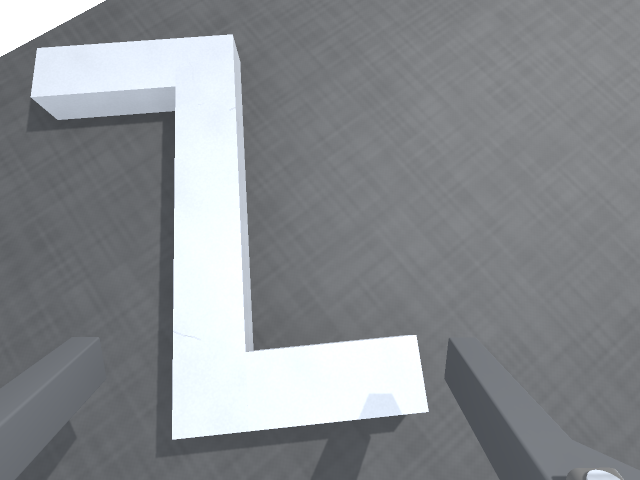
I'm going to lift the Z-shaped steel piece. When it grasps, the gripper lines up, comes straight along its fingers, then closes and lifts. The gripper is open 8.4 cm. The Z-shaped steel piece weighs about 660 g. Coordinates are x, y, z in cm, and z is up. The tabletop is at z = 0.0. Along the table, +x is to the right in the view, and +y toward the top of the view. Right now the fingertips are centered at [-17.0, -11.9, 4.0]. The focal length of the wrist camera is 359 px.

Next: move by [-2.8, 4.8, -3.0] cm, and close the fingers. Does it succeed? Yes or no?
Yes
